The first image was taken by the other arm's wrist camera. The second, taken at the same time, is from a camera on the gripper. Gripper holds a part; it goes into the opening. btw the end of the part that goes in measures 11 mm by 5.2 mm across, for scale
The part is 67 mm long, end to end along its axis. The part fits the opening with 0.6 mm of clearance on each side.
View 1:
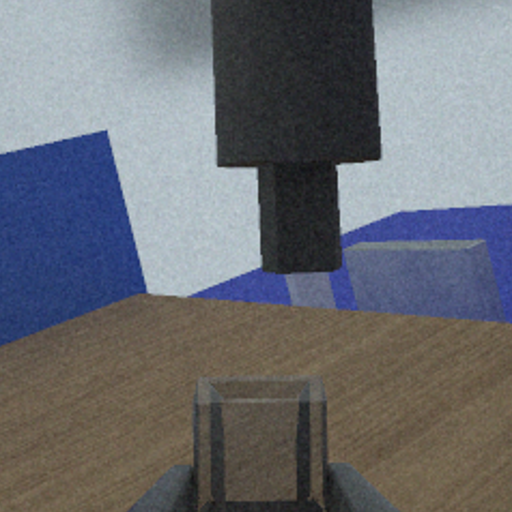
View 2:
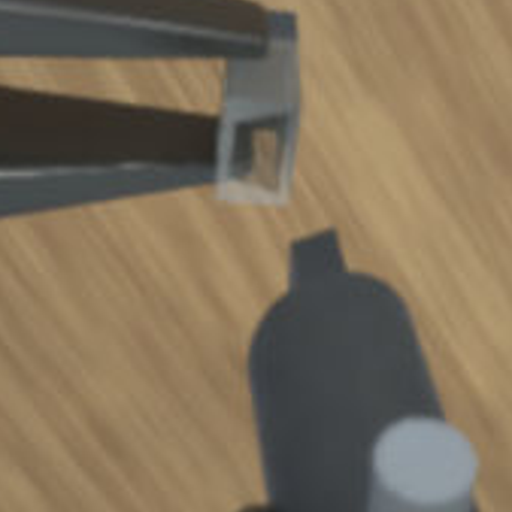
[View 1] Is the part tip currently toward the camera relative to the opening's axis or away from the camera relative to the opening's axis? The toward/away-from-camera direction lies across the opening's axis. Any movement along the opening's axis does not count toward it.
away
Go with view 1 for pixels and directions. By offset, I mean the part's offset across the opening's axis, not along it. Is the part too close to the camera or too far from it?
Too far
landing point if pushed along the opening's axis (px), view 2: [306, 196]
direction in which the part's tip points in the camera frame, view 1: [0.04, 0.99, -0.13]
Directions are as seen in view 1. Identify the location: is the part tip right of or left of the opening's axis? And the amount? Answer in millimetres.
right, 5.9 mm
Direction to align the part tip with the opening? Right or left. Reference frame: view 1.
left
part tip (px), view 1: [305, 271]
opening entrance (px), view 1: [259, 388]
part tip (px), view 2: [310, 264]
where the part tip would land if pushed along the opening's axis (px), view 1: [306, 369]
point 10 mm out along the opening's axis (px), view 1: [258, 306]
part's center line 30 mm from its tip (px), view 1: [293, 48]
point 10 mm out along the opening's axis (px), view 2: [257, 203]
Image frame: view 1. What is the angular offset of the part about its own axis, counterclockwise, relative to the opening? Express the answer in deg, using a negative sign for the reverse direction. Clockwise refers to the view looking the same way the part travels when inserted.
5
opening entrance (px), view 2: [257, 153]
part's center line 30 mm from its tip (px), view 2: [361, 473]
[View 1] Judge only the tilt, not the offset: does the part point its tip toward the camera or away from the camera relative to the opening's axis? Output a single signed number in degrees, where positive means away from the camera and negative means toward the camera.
-7
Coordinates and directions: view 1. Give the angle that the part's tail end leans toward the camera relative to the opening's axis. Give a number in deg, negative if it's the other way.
-7
